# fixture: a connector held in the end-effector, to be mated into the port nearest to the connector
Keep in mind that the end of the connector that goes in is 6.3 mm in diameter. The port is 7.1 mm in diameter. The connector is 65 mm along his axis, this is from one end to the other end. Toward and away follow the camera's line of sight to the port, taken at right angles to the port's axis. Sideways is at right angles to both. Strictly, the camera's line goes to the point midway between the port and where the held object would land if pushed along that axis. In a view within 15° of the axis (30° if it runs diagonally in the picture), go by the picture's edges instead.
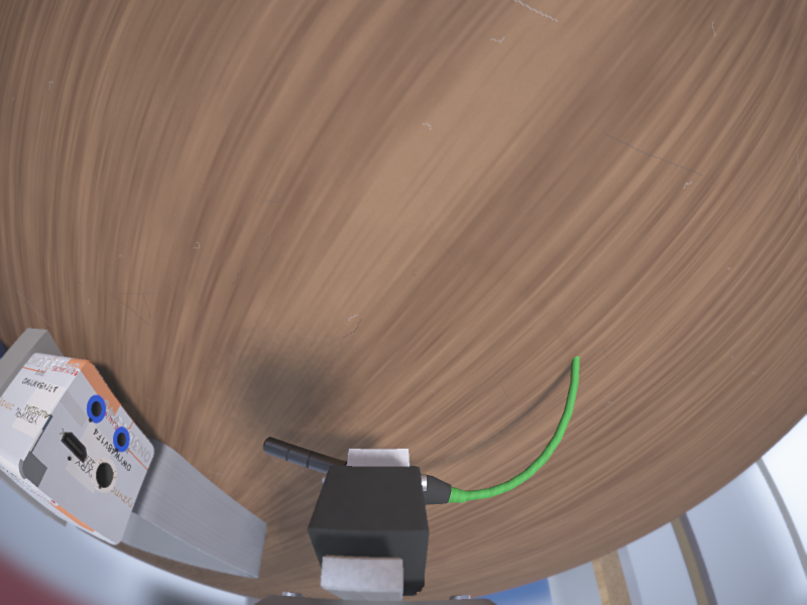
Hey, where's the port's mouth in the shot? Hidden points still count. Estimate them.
(96, 409)

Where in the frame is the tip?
(265, 443)

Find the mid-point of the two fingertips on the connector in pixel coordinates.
(380, 465)

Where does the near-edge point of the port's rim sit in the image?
(91, 407)

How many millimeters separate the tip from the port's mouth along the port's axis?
83.9 mm

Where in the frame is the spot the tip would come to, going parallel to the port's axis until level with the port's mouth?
(102, 416)

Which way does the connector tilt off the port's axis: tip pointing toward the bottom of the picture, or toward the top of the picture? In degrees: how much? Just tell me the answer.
15 deg up

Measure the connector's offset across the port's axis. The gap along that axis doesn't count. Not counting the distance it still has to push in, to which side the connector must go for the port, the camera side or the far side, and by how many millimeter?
To the camera side, 4.4 mm.

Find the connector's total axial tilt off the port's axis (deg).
15
